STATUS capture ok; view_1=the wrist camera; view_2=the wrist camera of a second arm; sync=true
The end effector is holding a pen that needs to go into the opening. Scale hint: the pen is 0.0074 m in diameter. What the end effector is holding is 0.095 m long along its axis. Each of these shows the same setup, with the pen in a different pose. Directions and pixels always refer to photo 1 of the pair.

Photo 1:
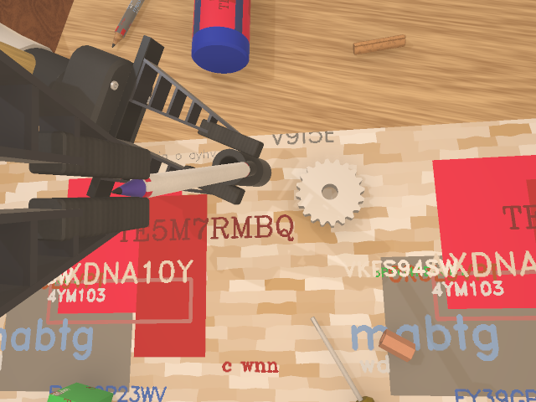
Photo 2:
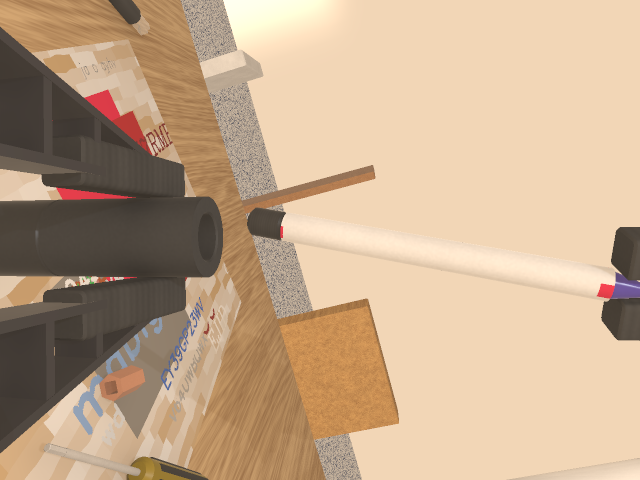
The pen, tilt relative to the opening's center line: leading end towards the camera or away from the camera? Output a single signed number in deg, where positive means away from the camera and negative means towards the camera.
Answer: -8

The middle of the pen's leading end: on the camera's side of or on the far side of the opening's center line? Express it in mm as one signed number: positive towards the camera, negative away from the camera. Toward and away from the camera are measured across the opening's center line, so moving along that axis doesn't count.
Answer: 13.9
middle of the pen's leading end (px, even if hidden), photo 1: (251, 168)
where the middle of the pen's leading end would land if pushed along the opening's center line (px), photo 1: (254, 169)

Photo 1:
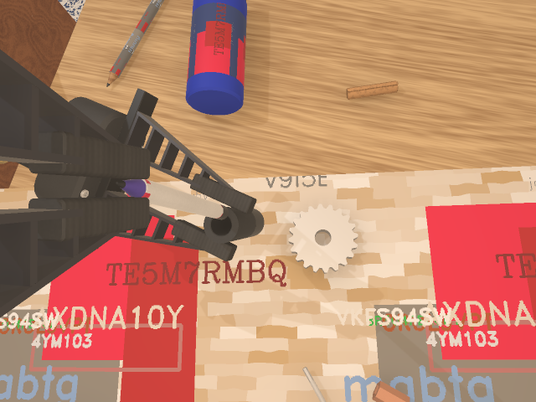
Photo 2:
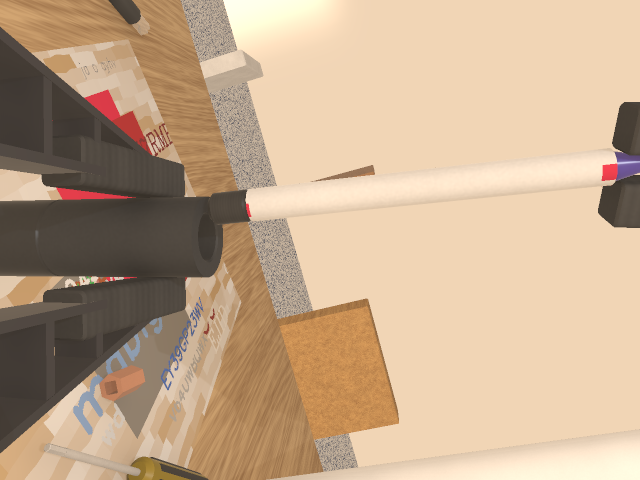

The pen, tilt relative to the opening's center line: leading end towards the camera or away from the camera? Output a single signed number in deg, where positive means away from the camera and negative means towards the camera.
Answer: 1

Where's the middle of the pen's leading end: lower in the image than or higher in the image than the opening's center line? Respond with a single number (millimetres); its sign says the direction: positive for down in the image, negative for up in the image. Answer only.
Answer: -6.4

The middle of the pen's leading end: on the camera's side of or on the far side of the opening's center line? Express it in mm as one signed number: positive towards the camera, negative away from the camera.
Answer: 1.5
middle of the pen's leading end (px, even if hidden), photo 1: (222, 212)
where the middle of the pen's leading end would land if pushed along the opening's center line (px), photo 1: (223, 212)

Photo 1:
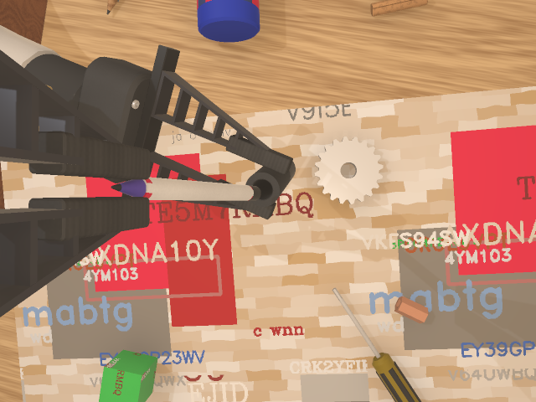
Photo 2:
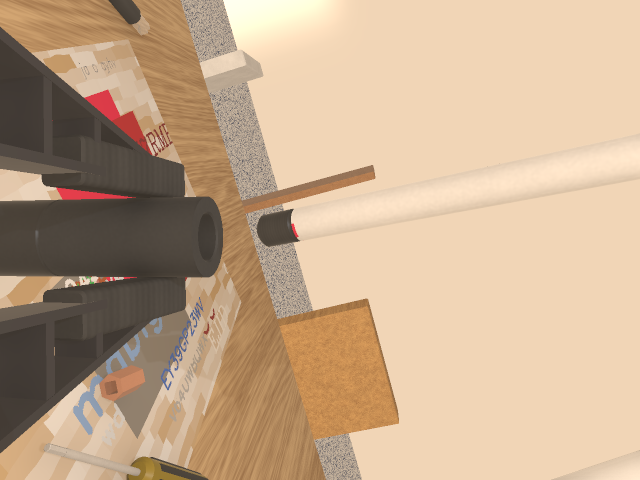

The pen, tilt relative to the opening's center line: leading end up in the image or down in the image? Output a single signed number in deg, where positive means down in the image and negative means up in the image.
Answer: 14

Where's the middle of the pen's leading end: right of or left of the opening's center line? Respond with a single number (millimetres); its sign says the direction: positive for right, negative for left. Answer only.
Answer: -0.6

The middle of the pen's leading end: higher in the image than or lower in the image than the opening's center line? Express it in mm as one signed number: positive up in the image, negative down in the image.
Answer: 1.4
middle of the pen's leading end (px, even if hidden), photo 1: (255, 193)
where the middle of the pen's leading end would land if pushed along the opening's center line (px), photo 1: (261, 187)

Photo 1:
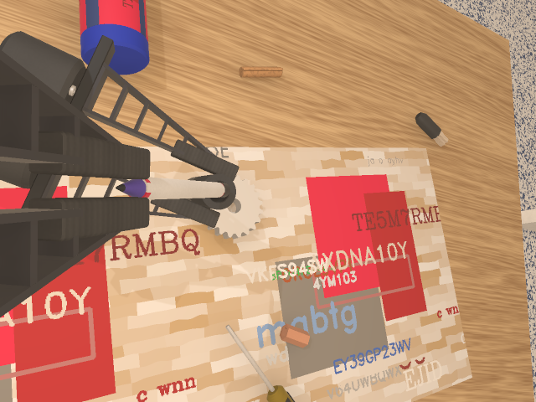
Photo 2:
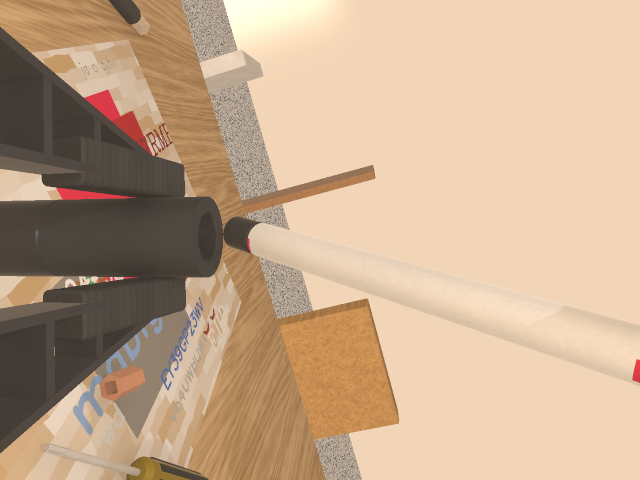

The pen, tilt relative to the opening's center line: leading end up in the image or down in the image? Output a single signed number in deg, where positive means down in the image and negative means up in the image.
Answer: 1

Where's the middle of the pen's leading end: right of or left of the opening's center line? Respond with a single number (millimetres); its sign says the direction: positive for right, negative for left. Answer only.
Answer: 1.2

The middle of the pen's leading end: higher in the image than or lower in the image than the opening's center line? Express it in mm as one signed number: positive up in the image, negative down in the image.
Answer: 1.0
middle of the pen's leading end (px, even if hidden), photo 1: (223, 190)
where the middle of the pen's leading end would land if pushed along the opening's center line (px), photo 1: (221, 190)

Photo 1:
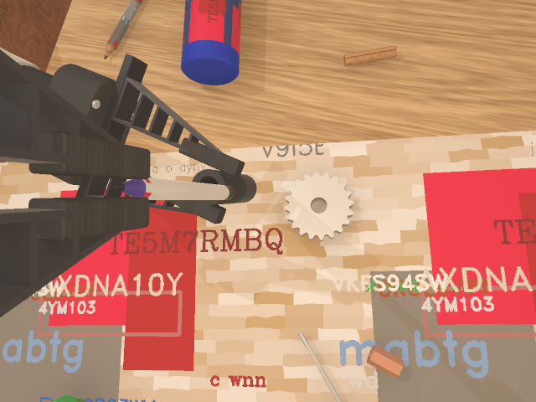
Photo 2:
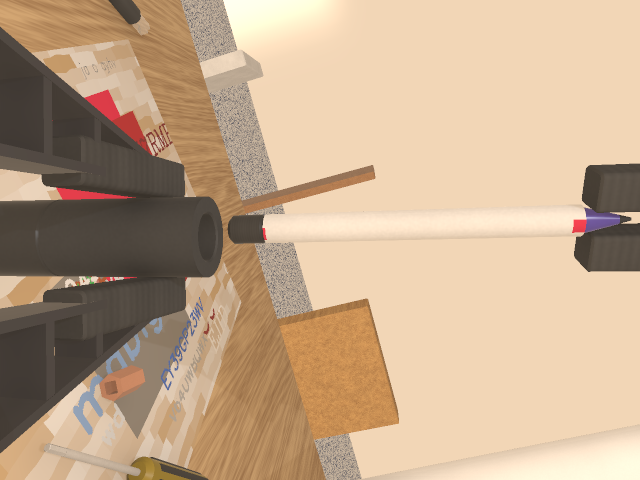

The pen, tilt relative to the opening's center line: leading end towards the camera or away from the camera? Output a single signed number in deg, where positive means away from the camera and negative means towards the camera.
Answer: 0

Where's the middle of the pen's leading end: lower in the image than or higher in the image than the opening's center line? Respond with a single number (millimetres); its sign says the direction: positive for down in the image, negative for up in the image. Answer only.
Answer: 2.8

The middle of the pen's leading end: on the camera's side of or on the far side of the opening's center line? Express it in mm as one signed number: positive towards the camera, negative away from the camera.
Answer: 12.1
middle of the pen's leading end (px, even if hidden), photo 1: (228, 193)
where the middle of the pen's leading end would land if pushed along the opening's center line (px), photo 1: (229, 193)

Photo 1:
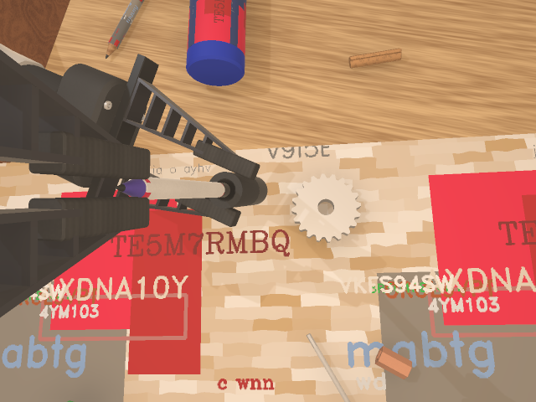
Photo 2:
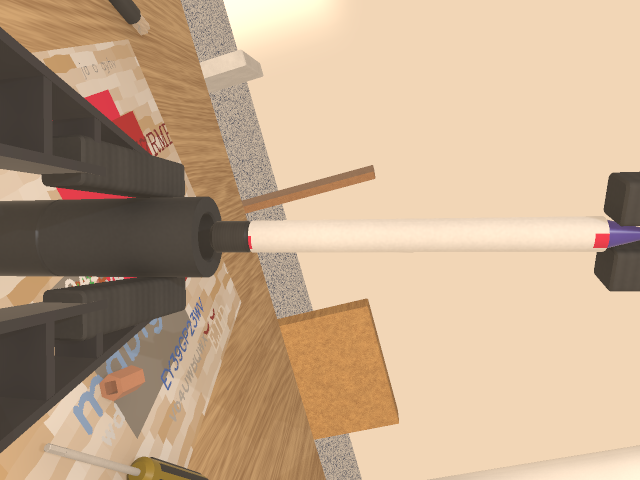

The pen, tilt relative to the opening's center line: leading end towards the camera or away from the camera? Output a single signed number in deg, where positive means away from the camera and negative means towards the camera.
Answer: 0

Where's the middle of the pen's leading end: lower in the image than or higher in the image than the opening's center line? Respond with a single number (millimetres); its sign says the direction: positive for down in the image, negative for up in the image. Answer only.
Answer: 0.0

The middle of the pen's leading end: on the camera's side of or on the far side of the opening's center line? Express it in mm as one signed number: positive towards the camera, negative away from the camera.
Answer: 0.0
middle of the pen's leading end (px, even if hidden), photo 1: (223, 190)
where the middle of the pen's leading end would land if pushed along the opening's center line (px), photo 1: (224, 190)
